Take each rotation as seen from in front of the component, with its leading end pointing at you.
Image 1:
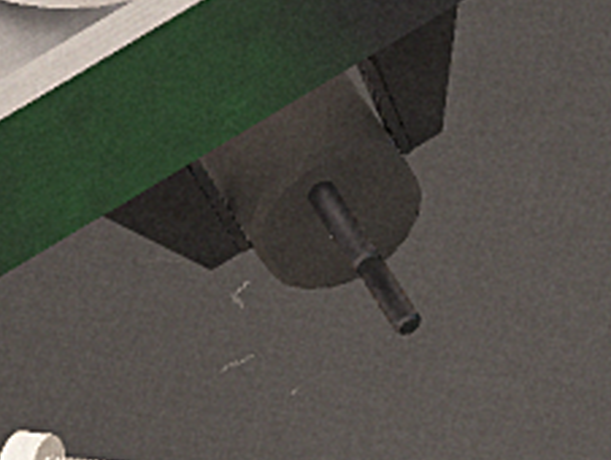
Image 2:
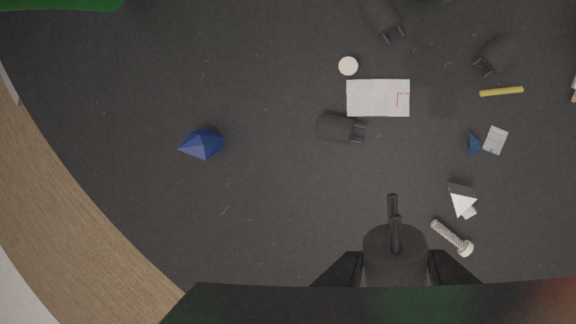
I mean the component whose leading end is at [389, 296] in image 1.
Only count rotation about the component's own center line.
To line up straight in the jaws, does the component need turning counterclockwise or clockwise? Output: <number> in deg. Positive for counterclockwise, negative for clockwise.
-3
